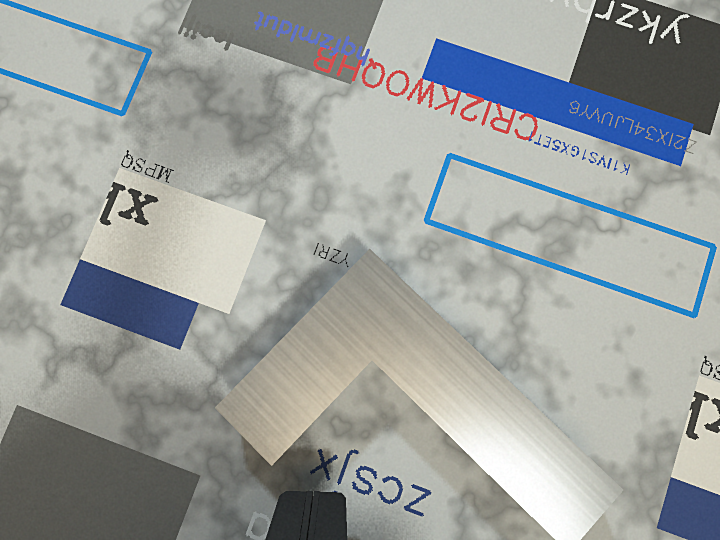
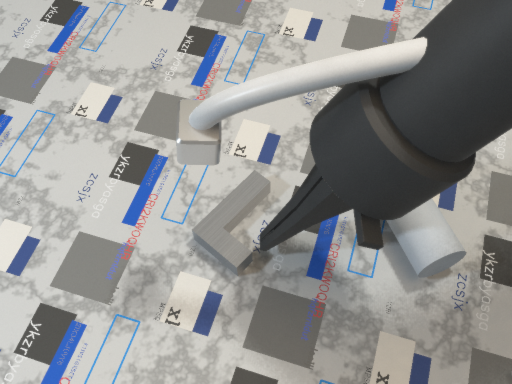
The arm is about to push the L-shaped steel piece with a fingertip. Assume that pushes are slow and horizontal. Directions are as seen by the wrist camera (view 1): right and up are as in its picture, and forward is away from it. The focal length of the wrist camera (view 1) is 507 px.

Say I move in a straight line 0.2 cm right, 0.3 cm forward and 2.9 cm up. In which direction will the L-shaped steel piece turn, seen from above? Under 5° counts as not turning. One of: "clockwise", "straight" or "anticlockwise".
clockwise
